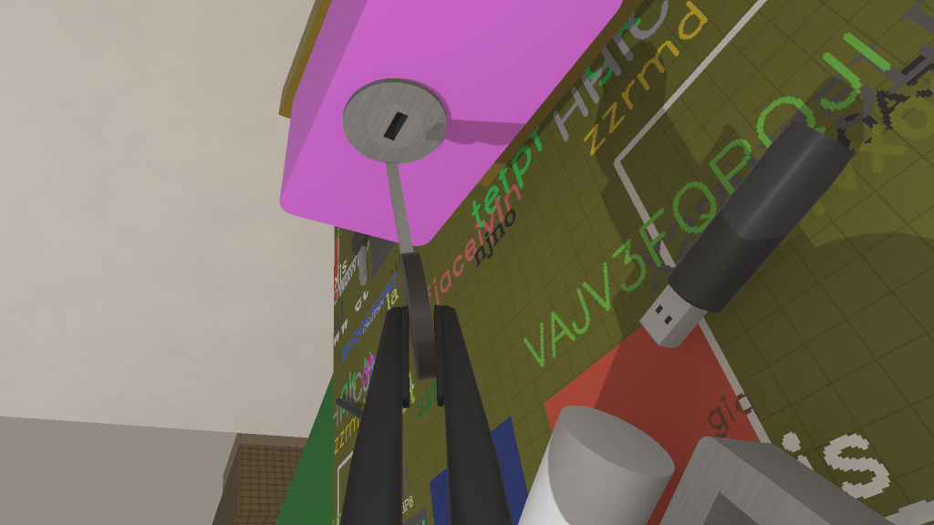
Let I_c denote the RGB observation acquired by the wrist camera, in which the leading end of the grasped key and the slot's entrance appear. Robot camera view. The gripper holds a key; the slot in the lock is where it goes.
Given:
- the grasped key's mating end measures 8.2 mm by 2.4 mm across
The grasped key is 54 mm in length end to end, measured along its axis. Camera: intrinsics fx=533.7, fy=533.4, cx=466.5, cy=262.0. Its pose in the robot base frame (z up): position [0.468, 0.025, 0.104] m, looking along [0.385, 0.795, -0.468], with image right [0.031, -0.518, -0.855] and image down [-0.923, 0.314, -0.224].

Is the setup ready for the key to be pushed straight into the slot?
Not yet. Swing the key's back end 6.0 degrees left and 2.3 degrees to the near side, pivoting on its tip. Turn it 27.4 degrees clockwise, as seen from its back end. Move the key 1.4 mm right and 2.5 mm to the near side. Then guide it straight in.
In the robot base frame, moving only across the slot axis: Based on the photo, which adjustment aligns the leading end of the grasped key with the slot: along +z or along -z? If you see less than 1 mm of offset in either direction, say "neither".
neither
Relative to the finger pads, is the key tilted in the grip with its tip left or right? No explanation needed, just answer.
left
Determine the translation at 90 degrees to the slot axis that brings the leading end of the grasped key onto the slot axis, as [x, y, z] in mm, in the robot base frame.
[0.7, -2.7, -0.2]
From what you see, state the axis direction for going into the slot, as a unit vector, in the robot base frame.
[0.97, 0.26, 0.00]
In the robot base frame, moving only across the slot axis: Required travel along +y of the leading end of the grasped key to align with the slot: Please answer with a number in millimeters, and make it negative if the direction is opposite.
-2.7
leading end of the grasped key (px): (391, 165)
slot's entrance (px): (395, 126)
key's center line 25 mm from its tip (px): (406, 249)
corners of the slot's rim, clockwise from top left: (397, 111), (408, 115), (393, 140), (382, 136)
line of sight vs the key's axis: 46.5 degrees
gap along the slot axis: 11.4 mm
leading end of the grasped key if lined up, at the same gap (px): (396, 158)
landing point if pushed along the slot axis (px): (390, 134)
